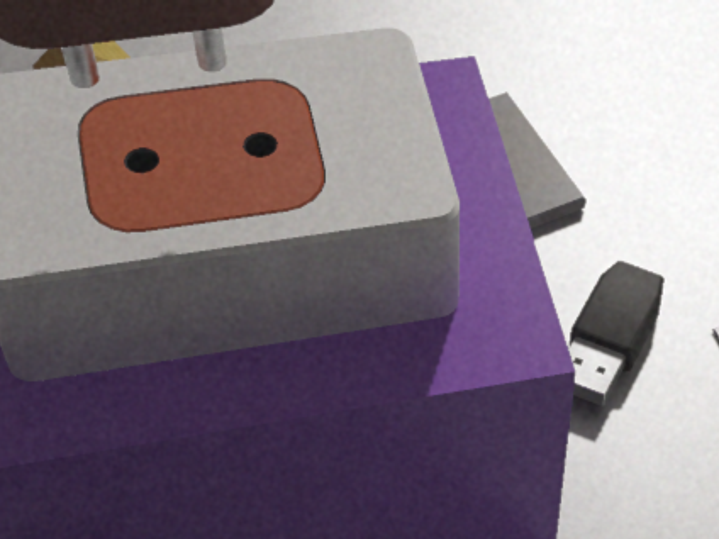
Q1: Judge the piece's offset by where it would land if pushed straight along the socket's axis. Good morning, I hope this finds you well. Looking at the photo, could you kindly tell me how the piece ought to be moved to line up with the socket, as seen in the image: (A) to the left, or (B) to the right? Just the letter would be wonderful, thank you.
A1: B
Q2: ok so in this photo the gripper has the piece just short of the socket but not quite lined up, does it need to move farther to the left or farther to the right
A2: farther to the right
